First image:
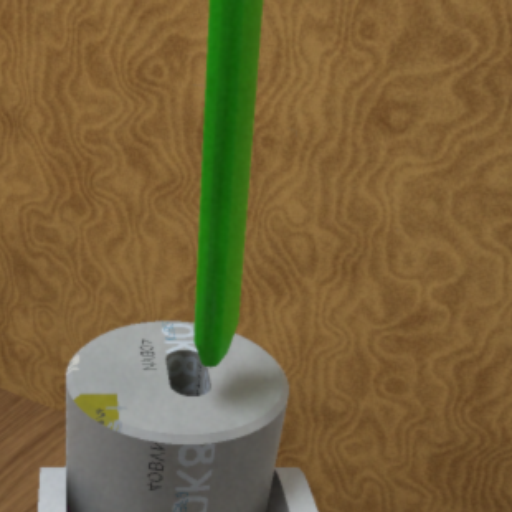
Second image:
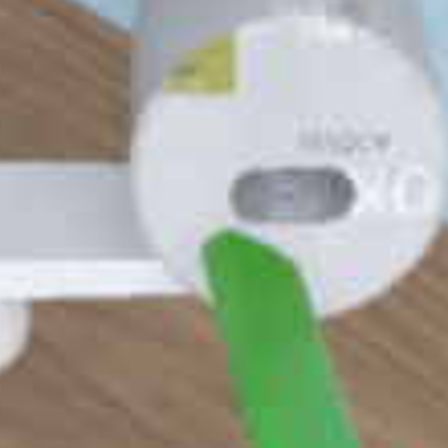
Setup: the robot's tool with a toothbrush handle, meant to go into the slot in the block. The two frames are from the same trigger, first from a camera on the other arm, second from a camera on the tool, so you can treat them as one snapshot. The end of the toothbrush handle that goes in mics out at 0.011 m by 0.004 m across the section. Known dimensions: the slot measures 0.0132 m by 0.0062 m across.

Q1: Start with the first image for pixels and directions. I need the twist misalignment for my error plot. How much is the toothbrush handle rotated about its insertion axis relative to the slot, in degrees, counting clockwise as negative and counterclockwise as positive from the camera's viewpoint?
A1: -26°
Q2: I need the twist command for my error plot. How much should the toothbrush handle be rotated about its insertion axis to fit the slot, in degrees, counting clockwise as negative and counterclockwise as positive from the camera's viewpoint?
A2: 26°
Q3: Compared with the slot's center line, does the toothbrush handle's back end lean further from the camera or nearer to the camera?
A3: Further
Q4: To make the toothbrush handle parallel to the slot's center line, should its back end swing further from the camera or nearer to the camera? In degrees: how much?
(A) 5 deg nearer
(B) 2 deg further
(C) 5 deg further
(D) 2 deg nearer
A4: A
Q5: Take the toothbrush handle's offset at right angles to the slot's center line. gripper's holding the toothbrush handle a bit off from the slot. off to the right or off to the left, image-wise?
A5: to the right
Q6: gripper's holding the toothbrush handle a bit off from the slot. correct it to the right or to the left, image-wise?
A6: to the left
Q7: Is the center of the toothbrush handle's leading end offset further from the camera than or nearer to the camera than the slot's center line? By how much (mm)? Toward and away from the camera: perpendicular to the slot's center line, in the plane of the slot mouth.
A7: 4 mm nearer
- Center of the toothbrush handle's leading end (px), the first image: [214, 357]
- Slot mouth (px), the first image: [188, 372]
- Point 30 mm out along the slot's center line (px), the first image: [208, 173]
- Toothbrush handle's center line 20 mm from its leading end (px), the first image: [223, 216]
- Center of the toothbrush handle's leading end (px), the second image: [246, 247]
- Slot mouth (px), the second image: [292, 195]
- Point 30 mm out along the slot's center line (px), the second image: [307, 342]
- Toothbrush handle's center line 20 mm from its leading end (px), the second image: [273, 337]
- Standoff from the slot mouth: 6 mm
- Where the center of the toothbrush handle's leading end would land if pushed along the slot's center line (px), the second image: [244, 221]
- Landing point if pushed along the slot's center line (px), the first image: [210, 390]
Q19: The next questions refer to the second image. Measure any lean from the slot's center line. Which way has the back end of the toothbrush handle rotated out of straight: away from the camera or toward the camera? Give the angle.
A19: Toward the camera, 2°
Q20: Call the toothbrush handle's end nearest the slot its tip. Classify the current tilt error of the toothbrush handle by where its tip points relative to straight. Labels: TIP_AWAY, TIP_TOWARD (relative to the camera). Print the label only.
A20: TIP_AWAY
